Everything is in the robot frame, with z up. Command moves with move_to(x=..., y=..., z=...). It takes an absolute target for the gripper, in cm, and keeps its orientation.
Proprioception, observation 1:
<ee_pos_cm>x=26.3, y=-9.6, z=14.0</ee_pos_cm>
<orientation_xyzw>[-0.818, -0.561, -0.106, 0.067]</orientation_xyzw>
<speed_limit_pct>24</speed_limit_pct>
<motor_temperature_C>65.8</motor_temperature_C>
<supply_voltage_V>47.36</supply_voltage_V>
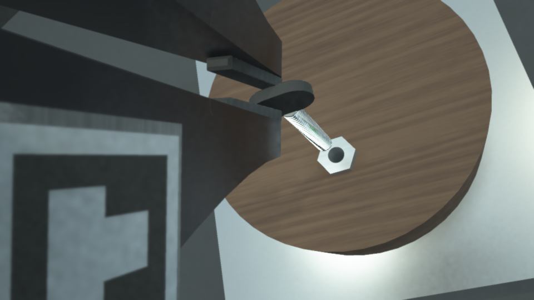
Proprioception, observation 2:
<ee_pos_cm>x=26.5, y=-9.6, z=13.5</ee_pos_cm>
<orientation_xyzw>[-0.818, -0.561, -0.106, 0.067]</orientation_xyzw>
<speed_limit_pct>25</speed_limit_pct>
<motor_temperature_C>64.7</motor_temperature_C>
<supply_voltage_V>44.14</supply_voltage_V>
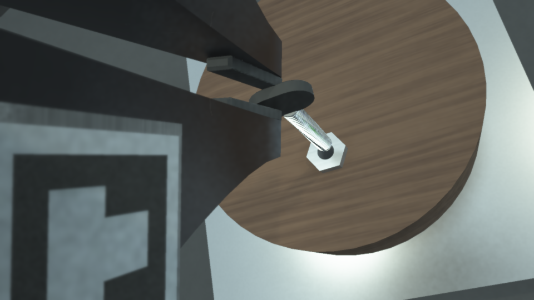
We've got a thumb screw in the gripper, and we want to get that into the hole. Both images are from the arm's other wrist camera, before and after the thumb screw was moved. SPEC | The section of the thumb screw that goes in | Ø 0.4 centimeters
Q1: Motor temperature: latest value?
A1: 64.7 C

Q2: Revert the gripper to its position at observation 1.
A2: move_to(x=26.3, y=-9.6, z=14.0)

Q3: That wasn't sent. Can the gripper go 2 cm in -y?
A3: move_to(x=26.5, y=-11.6, z=13.5)
